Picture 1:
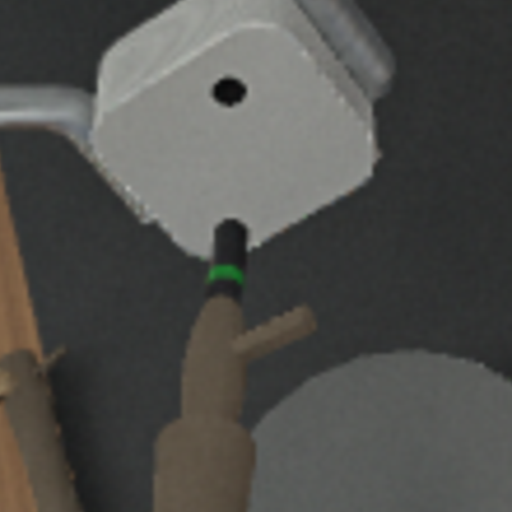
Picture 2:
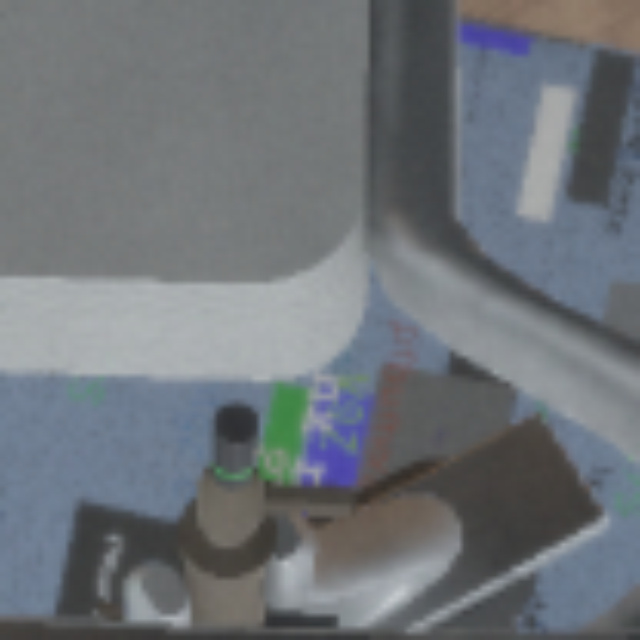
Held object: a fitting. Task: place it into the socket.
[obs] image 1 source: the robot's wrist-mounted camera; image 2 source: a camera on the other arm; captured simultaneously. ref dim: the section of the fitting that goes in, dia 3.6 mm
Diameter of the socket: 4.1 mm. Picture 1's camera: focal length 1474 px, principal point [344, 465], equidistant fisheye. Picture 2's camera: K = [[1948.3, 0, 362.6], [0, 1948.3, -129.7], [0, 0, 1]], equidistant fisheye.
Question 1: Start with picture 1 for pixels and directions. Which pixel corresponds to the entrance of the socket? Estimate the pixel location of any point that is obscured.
[228, 91]
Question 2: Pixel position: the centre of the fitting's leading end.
[231, 231]
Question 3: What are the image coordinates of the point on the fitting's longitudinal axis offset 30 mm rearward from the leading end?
[207, 445]
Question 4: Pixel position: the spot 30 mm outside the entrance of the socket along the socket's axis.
[230, 242]
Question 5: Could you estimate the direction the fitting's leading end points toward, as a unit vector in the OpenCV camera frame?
[0.02, -0.75, 0.67]
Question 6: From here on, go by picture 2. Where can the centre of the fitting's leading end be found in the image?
[236, 422]
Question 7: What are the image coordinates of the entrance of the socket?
[203, 281]
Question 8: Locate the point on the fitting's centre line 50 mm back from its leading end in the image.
[223, 583]
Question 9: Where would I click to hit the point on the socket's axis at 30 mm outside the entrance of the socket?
[236, 430]
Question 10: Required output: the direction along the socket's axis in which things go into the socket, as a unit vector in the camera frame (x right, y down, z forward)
[-0.01, -0.57, -0.82]
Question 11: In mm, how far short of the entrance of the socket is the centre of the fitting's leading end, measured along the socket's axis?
28.1 mm
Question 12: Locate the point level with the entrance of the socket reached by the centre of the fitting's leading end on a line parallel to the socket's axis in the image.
[205, 281]
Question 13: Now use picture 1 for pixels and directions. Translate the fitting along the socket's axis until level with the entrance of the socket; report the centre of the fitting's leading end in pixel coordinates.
[229, 91]
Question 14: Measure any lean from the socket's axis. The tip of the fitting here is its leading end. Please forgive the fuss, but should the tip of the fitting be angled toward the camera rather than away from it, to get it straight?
No
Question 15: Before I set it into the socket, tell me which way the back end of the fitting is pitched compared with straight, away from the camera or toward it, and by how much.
Away from the camera by 2.7°
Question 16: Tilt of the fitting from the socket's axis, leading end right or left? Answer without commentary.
right
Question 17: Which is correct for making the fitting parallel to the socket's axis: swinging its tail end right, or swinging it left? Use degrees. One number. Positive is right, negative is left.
4.9
